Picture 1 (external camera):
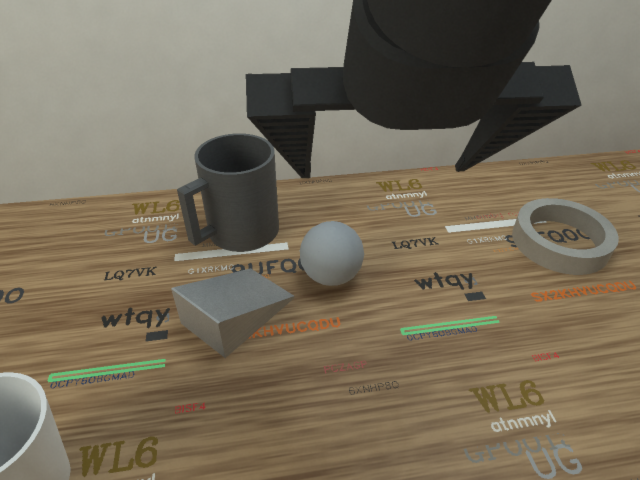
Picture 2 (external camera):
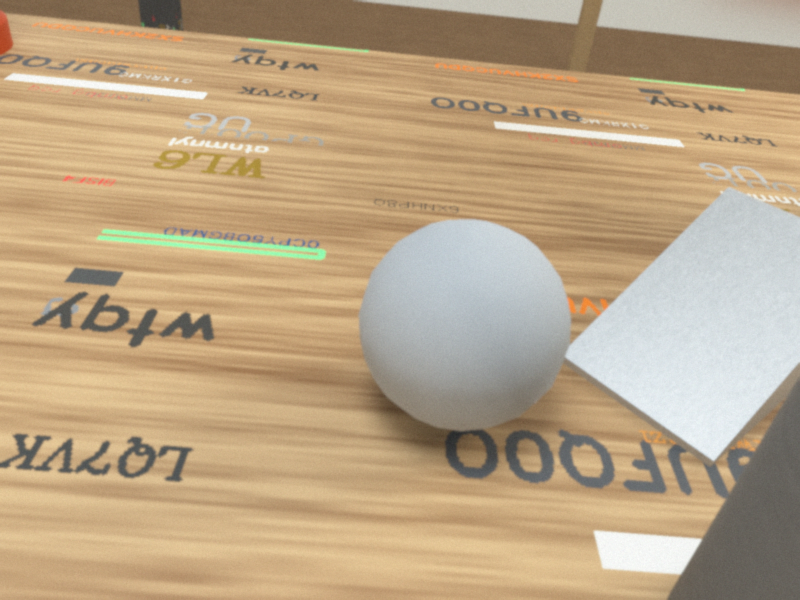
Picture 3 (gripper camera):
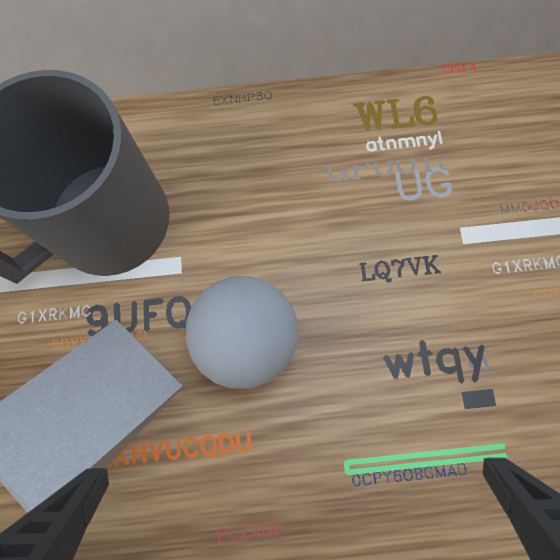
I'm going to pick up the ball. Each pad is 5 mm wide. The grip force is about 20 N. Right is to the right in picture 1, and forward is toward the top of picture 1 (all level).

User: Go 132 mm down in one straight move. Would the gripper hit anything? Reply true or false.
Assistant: false
